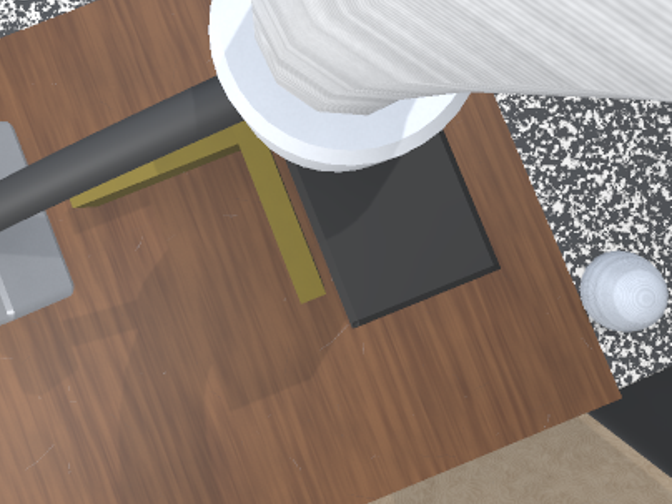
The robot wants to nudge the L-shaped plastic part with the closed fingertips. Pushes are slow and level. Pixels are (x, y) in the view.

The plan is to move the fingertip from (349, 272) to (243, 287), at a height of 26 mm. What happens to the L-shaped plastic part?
It slides, and turns clockwise by about 30° (seen from above).
